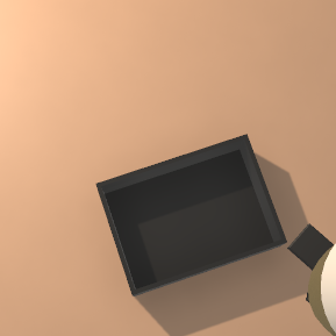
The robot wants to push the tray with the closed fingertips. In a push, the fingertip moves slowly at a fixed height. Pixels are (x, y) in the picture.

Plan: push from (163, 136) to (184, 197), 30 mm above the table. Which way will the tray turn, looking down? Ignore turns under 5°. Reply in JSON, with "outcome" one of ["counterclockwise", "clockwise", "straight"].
{"outcome": "straight"}
